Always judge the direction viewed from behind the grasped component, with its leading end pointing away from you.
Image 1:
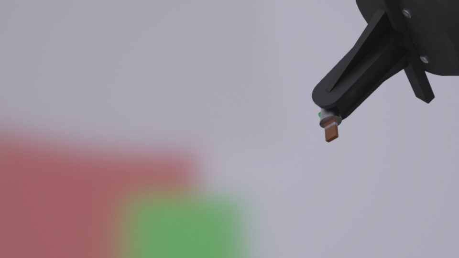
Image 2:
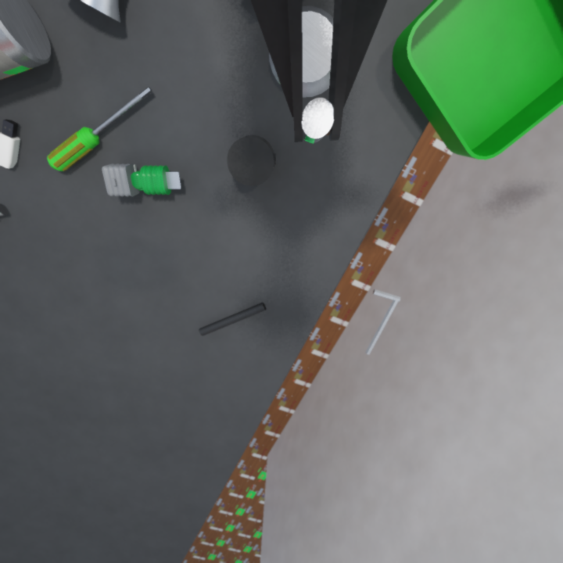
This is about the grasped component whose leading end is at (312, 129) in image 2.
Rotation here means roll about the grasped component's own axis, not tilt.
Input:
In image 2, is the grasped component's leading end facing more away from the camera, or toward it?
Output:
Away

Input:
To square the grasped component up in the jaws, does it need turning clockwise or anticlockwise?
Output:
Anticlockwise
